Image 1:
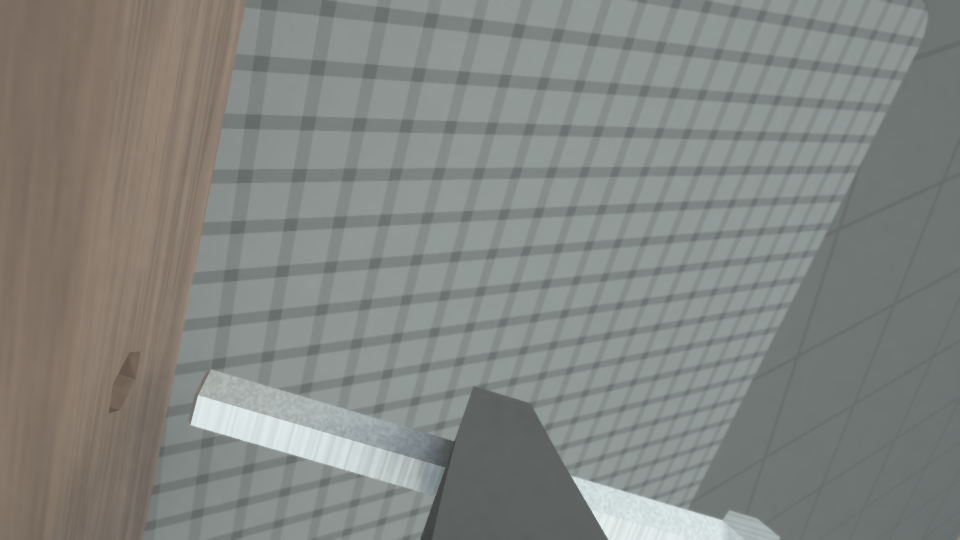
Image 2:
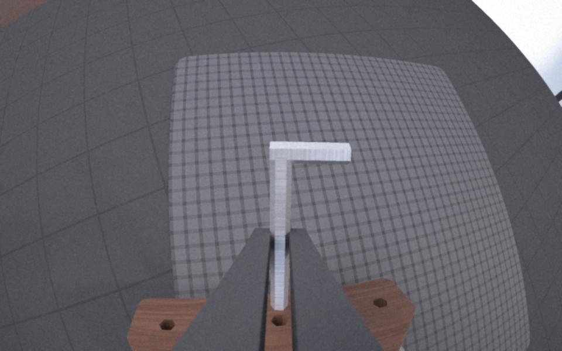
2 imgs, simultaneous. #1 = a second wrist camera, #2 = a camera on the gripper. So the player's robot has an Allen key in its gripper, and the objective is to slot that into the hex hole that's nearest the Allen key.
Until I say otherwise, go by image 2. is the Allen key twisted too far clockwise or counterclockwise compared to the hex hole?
clockwise
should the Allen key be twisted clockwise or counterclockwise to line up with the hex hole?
counterclockwise
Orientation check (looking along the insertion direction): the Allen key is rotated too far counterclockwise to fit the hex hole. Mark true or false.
False
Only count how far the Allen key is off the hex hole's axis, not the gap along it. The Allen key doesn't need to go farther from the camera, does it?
No, it doesn't.
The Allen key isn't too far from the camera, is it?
Yes, it is.
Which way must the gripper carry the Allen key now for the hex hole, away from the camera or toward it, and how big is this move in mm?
Toward the camera, 1.0 mm.
